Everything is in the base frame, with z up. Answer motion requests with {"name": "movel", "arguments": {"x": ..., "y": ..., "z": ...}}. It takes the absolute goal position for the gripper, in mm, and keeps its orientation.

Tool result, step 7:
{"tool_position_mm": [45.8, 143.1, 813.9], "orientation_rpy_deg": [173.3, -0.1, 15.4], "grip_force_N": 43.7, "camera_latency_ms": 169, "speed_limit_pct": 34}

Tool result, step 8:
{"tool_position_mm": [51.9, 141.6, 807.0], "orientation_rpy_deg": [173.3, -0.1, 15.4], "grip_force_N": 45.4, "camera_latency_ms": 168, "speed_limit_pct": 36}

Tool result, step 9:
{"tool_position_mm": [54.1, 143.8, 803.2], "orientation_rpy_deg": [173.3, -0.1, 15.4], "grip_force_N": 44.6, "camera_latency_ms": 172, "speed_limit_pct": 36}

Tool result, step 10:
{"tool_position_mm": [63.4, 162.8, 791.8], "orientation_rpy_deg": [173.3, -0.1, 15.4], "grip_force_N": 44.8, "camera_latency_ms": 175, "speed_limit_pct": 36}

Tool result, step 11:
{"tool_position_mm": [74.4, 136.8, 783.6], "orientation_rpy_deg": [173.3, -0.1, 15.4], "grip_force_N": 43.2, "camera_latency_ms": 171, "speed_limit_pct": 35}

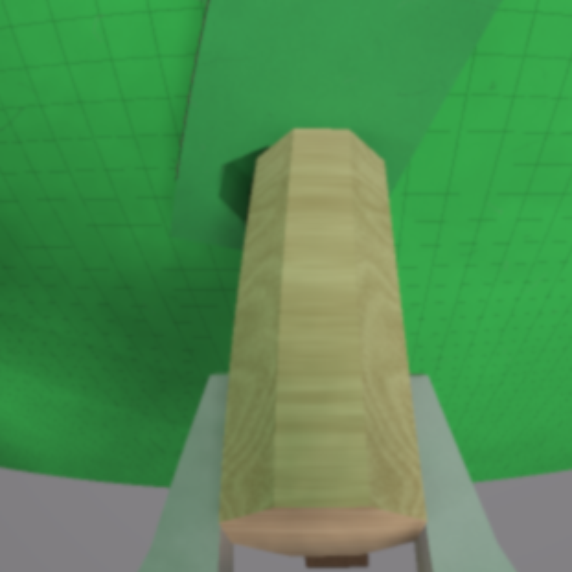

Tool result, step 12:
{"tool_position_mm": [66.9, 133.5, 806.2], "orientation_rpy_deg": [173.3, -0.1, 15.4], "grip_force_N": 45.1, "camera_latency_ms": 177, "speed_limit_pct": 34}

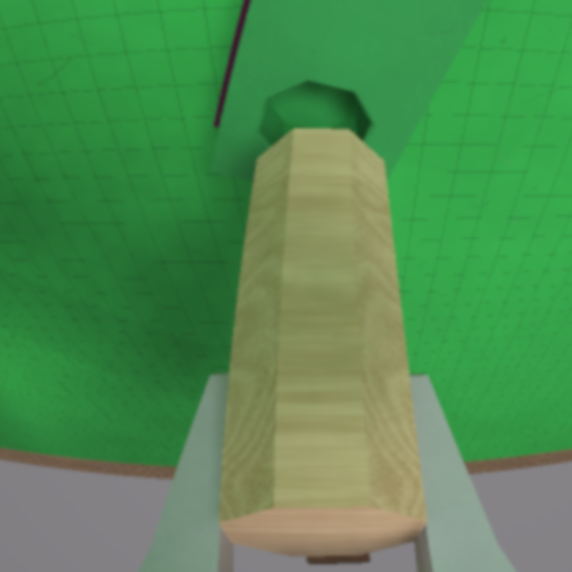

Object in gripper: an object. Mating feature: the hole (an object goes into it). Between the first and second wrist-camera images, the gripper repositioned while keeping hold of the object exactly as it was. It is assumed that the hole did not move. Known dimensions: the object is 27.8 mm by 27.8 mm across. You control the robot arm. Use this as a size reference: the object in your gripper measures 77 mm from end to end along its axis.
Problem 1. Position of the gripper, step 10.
[63.4, 162.8, 791.8]

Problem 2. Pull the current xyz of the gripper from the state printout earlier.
[66.9, 133.5, 806.2]

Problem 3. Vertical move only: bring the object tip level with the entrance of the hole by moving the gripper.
{"name": "movel", "arguments": {"x": 66.9, "y": 133.5, "z": 780.6}}
